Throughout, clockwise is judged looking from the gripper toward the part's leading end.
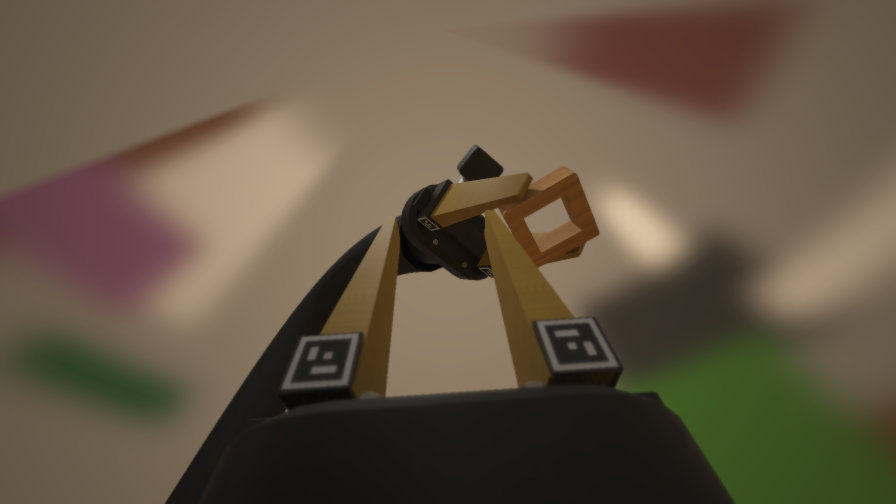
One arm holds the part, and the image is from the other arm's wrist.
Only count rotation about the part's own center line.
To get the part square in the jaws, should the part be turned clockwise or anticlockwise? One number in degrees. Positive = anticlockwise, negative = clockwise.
-16
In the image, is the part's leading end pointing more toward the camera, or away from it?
toward
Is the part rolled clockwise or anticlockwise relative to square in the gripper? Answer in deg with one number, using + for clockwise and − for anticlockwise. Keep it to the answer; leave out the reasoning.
-16
